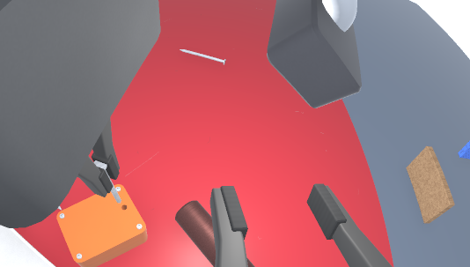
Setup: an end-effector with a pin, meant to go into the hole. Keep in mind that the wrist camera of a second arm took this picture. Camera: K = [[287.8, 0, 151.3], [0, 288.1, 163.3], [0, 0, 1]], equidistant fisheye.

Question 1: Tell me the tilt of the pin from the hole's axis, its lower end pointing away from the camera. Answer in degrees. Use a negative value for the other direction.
7

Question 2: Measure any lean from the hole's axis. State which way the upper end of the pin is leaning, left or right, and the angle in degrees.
Left, 4 degrees

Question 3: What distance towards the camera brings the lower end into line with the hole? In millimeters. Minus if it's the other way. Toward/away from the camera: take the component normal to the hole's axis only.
-0.4

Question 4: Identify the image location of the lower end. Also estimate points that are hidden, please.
(120, 203)

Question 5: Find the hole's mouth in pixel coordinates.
(124, 207)

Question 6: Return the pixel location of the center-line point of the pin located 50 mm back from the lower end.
(107, 178)

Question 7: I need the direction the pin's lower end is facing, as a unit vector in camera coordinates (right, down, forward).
[0.07, 0.44, 0.89]

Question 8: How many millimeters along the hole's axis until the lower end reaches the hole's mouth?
10.4 mm

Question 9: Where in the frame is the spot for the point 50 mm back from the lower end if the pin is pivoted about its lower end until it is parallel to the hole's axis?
(110, 170)

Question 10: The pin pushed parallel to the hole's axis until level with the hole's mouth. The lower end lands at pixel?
(121, 208)
